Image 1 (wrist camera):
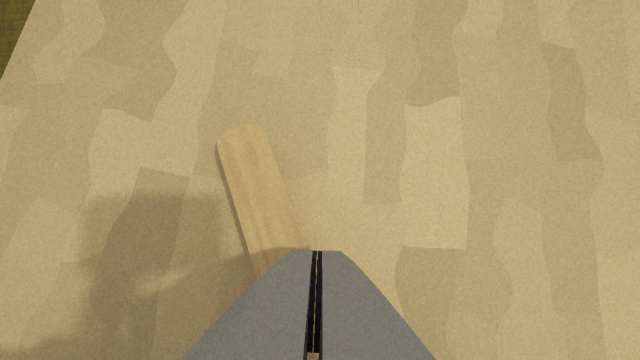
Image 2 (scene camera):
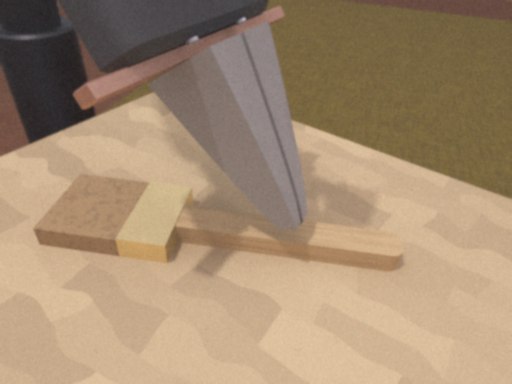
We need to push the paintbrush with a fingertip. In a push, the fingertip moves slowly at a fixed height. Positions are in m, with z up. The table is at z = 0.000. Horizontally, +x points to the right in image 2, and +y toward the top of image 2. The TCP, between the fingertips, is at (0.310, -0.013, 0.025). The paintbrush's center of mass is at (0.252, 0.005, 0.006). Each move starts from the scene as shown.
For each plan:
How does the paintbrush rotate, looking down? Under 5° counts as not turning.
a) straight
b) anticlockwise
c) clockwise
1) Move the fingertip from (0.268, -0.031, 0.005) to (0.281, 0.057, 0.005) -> b
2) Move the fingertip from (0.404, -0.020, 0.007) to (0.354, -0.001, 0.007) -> a
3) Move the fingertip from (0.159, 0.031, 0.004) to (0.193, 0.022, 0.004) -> a
